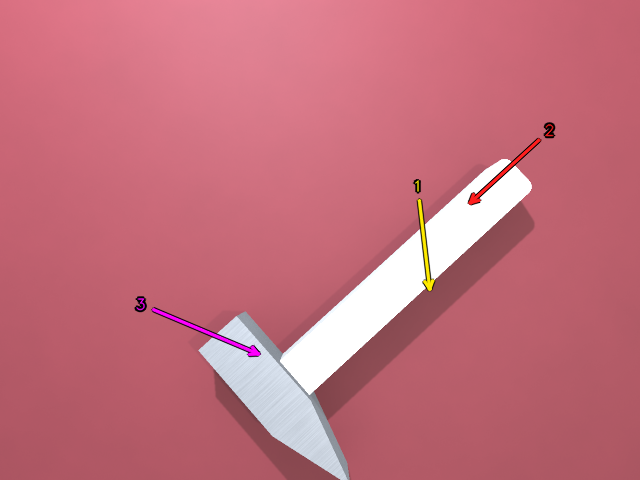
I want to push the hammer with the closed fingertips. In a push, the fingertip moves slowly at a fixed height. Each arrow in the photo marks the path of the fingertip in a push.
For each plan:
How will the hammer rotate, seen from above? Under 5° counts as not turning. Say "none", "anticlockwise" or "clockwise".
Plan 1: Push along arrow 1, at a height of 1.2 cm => clockwise
